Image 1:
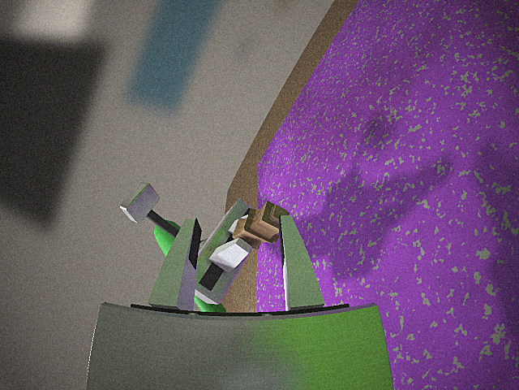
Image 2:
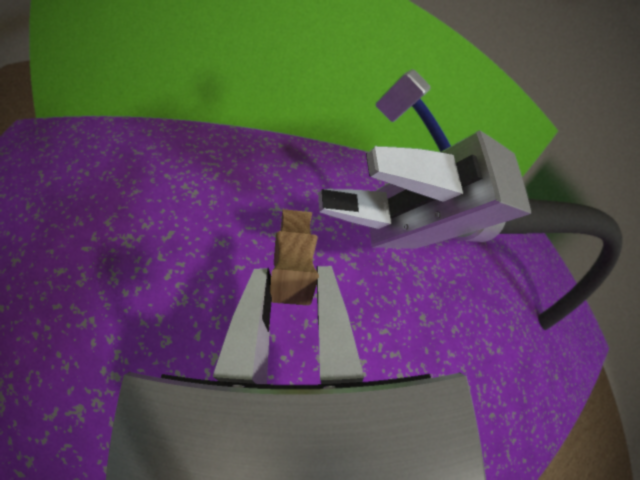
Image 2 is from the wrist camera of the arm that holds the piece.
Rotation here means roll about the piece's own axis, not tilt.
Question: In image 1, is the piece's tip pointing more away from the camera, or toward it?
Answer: toward
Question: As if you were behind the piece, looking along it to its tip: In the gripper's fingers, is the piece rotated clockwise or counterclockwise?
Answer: clockwise
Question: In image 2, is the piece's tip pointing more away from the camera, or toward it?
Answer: away
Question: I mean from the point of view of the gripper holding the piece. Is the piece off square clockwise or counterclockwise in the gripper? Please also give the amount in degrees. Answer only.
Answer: clockwise, 12°
